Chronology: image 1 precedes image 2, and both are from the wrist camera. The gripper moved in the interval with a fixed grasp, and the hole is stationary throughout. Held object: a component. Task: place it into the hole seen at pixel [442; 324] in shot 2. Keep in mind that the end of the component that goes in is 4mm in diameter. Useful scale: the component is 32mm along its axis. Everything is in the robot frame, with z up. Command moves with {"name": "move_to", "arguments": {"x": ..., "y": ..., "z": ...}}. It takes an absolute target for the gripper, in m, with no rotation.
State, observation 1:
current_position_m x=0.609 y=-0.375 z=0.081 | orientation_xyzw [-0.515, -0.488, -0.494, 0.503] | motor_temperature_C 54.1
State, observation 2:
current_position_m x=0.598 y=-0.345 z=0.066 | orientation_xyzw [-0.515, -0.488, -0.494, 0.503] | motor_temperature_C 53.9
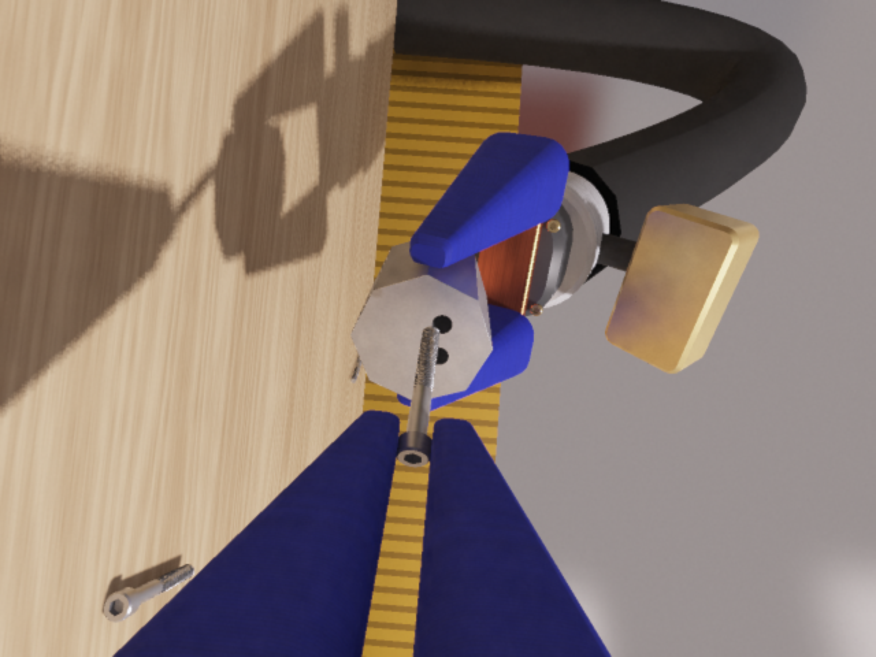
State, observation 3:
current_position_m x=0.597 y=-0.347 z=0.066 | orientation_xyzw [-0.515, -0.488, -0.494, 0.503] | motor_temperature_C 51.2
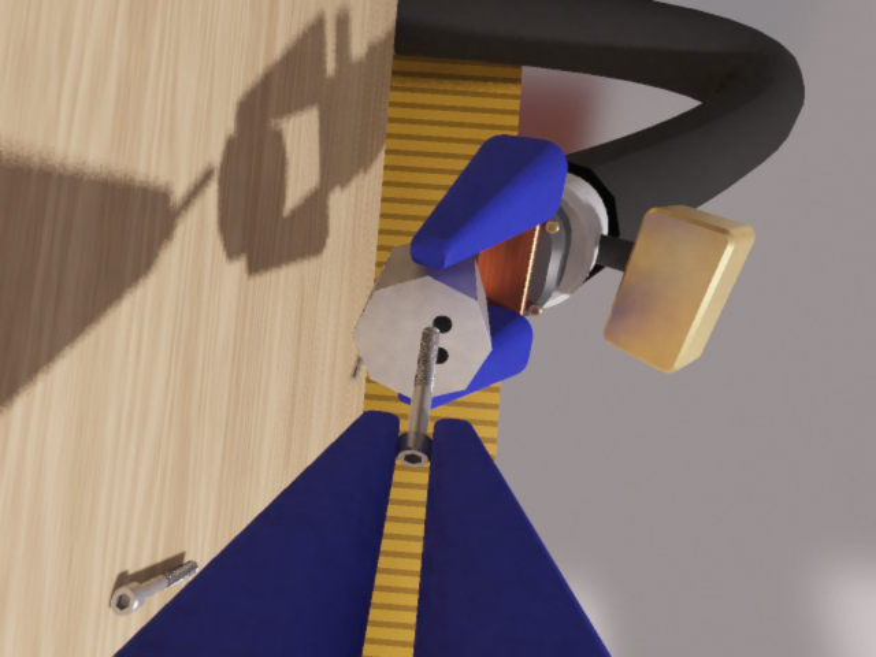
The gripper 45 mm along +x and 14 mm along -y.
{"name": "move_to", "arguments": {"x": 0.642, "y": -0.361, "z": 0.066}}
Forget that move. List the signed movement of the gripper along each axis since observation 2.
x=-0.001 y=-0.002 z=0.000
